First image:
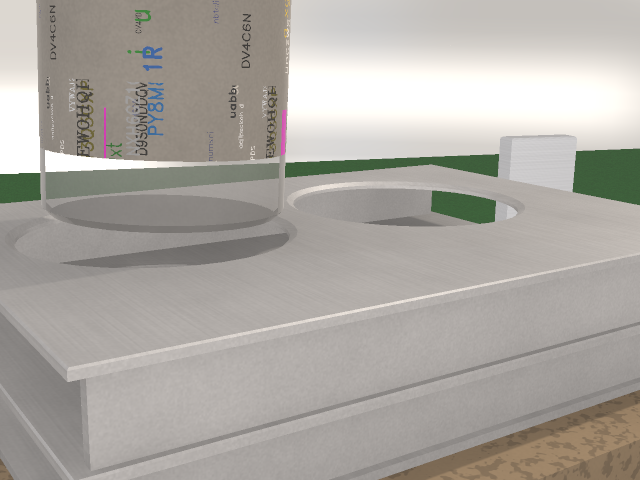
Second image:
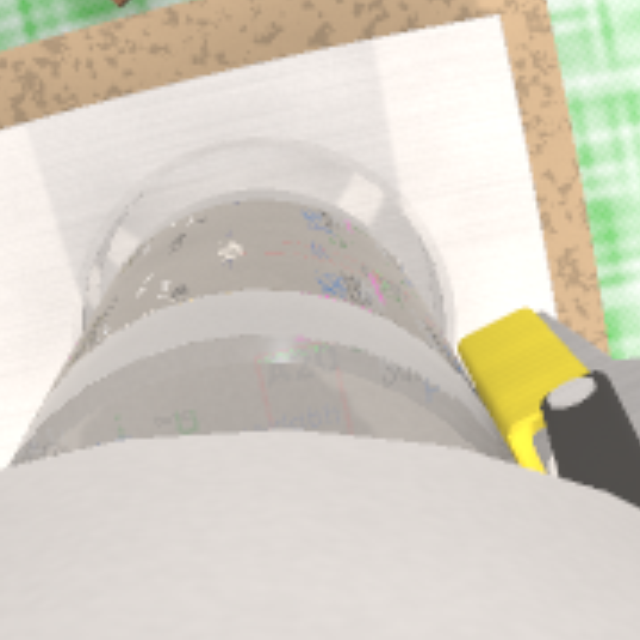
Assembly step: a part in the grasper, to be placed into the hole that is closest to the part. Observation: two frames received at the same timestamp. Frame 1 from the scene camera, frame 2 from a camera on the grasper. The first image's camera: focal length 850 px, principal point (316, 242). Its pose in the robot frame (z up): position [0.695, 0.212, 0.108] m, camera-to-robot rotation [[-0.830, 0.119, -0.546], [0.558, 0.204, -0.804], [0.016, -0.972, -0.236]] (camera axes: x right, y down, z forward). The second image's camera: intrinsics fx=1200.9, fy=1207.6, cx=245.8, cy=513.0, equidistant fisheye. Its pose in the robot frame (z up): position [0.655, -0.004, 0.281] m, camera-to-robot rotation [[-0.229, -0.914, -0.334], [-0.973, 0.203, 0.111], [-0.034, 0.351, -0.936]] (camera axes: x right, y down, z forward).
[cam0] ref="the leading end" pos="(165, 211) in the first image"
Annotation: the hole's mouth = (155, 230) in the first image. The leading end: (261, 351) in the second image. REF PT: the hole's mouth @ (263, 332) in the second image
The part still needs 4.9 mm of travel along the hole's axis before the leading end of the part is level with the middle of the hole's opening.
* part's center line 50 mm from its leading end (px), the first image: (166, 11)
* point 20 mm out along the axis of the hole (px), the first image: (153, 153)
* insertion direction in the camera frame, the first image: [-0.02, 0.97, 0.24]
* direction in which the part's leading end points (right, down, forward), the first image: [-0.04, 0.98, 0.20]
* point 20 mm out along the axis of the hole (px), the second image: (260, 356)
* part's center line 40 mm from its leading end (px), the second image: (262, 419)
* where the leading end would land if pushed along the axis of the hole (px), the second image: (262, 345)
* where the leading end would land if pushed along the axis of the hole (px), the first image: (165, 229)
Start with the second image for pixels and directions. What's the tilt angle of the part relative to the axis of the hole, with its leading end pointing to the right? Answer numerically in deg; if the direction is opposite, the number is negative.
-1
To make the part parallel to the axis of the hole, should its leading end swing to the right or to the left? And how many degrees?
right, 1 degree
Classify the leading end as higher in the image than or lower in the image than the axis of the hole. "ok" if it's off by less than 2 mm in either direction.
lower
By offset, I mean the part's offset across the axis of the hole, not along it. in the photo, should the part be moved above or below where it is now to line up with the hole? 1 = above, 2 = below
1
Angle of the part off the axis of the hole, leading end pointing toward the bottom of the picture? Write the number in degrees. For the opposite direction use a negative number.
-2
